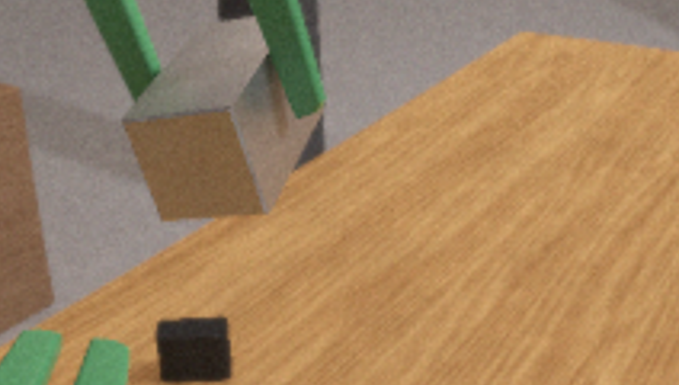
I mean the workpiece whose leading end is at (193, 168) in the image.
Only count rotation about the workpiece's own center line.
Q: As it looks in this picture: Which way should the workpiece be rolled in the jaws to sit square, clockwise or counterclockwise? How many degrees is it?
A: 12° counterclockwise
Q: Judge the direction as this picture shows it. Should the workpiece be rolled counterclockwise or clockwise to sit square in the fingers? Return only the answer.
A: counterclockwise
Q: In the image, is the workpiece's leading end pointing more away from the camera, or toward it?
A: toward
